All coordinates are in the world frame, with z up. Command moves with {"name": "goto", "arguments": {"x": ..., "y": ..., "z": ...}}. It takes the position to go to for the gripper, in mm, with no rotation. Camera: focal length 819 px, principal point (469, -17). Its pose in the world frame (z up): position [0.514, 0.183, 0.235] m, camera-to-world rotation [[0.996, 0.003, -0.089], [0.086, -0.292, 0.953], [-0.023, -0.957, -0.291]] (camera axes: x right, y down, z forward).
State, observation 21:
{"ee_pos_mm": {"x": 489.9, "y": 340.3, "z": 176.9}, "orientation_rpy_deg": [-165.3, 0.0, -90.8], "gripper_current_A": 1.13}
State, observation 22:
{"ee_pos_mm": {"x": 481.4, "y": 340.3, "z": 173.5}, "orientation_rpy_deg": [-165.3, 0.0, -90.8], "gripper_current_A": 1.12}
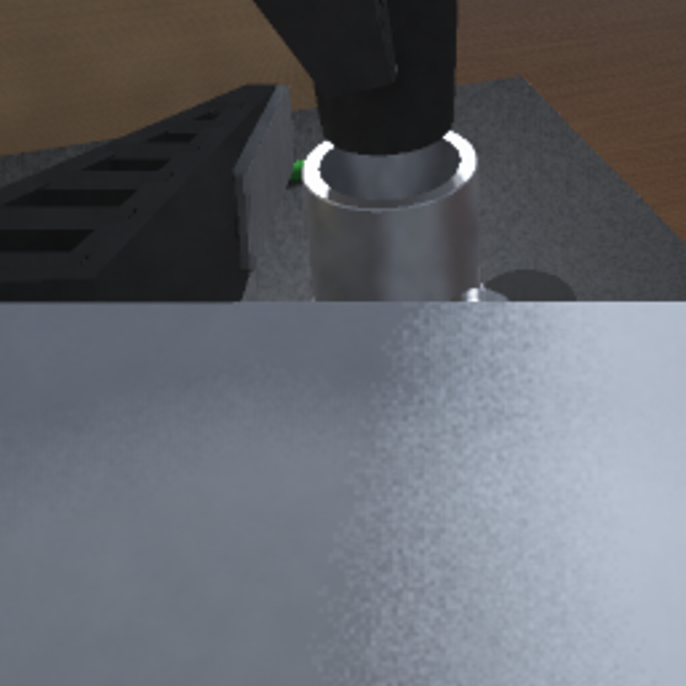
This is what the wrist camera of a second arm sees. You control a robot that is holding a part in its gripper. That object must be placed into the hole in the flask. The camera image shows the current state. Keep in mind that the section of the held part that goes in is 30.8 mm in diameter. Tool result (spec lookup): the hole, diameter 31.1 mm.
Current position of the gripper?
{"x": 481.4, "y": 340.3, "z": 173.5}
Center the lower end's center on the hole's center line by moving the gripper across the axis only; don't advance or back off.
{"name": "goto", "arguments": {"x": 481.4, "y": 340.4, "z": 173.5}}
